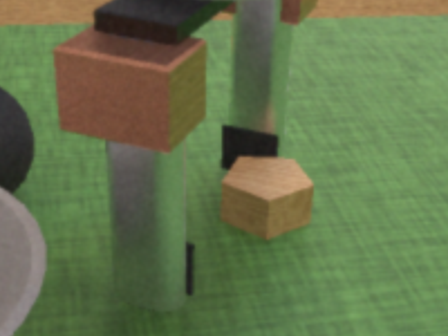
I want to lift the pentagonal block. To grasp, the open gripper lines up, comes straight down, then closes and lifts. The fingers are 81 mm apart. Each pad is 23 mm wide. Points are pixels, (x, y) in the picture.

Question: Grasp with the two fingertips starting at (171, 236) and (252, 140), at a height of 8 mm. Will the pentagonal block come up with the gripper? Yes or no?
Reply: Yes
